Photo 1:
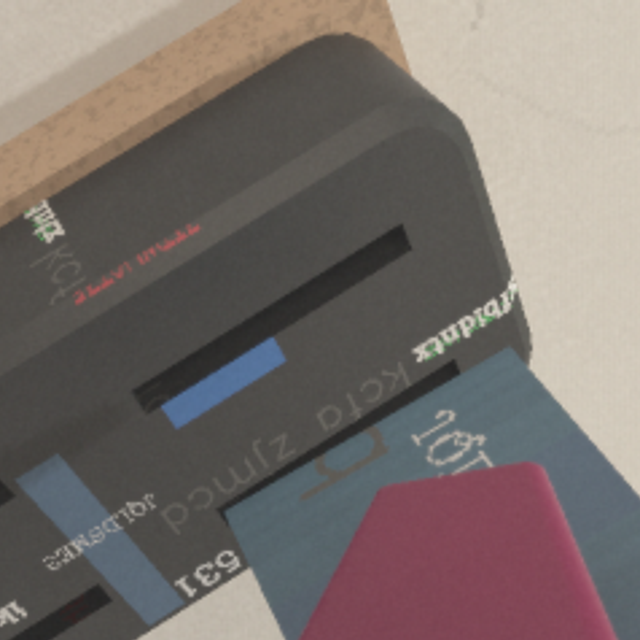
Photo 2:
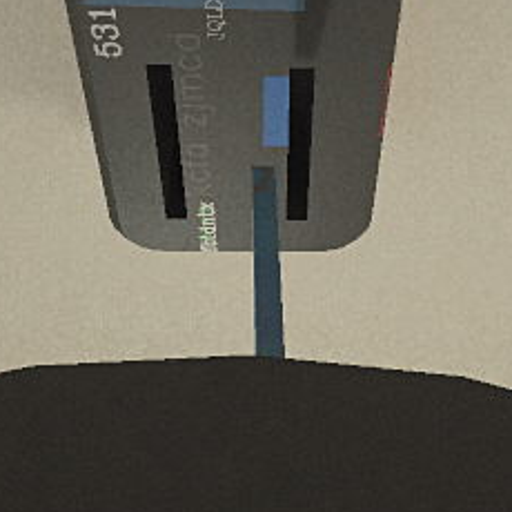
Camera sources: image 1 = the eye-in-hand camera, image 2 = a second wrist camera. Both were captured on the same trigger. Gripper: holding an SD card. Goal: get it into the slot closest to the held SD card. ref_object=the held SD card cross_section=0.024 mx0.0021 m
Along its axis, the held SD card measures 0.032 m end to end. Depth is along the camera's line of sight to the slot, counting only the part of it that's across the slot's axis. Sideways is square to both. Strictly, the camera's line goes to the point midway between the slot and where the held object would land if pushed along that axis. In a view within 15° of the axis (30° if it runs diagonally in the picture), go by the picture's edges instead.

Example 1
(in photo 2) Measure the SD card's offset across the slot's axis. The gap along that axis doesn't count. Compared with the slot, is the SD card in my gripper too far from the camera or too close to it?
It's too far from the camera.
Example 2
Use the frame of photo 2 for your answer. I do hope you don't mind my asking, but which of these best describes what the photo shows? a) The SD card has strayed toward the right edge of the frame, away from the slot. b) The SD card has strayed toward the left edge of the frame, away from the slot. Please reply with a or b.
b
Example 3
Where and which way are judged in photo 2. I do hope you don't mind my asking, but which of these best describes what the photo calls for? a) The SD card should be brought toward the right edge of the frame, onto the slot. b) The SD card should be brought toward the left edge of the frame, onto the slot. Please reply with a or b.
a
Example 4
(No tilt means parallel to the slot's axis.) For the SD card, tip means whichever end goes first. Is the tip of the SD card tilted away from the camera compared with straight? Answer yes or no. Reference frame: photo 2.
yes
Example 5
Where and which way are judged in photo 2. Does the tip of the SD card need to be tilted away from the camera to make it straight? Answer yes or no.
no
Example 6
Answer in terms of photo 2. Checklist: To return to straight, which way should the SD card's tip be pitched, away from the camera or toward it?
The tip should be pitched 3° toward the camera.
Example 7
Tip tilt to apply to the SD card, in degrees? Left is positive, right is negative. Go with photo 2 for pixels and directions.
-3°
